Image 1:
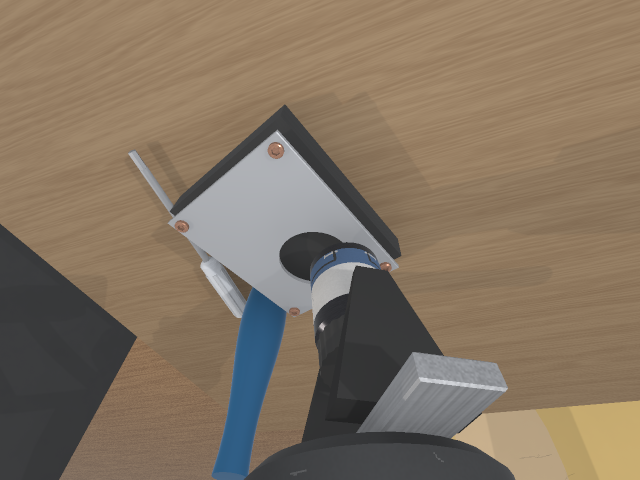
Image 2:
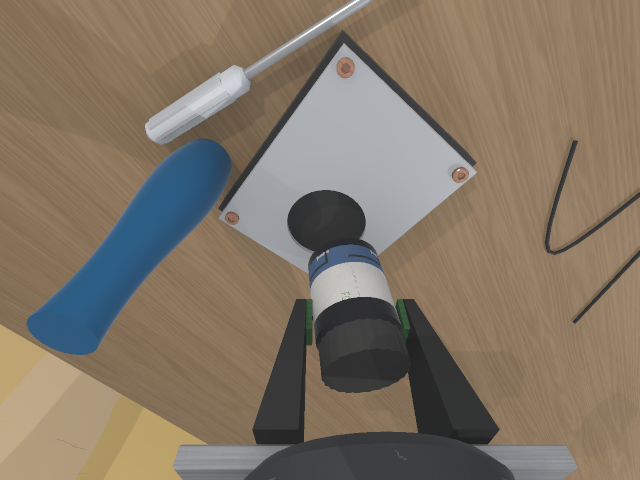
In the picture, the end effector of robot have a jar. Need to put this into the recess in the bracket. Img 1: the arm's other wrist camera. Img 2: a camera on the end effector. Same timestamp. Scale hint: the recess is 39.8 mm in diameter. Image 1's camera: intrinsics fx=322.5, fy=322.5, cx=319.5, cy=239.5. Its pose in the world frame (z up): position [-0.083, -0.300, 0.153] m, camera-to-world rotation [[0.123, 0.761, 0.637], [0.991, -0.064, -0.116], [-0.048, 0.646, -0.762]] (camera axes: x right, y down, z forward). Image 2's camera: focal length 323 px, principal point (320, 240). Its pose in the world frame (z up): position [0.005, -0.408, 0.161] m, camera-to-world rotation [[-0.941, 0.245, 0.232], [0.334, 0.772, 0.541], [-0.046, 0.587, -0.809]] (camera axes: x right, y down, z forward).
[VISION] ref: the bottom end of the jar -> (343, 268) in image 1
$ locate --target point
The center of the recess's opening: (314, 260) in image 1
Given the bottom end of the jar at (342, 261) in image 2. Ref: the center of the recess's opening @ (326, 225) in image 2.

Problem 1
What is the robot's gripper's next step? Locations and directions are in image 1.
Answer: Swing the jar's back end 7° to the left and 7° further from the camera, pivoting on its leading end. Move the jar 15.5 mm to the left and 5.6 mm further from the camera. Then push it straight in.
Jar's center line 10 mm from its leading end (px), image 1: (346, 281)
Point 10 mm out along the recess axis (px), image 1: (313, 273)
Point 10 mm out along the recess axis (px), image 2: (325, 236)
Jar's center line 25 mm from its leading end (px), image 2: (351, 301)
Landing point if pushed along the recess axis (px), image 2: (342, 248)
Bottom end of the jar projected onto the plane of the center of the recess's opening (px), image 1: (343, 253)
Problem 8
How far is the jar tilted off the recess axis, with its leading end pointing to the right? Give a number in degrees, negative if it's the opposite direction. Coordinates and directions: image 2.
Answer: -8
